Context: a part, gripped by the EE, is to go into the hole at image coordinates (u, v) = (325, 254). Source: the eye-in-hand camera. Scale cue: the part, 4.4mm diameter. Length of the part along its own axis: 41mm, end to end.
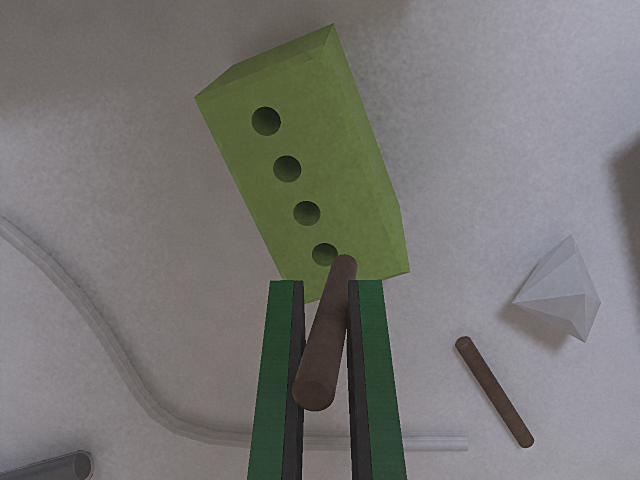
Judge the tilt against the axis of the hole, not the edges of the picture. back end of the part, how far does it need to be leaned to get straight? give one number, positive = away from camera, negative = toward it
+10°
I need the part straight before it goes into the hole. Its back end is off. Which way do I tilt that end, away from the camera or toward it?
Away from the camera.
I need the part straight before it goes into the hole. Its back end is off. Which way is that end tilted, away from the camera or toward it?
Toward the camera.
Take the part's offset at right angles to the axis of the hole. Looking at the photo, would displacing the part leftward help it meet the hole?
Yes
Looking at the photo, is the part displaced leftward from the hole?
No
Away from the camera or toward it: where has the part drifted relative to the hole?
Toward it
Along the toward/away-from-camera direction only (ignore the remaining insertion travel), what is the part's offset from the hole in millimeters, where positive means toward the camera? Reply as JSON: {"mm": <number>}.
{"mm": 0.7}
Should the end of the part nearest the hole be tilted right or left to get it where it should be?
left
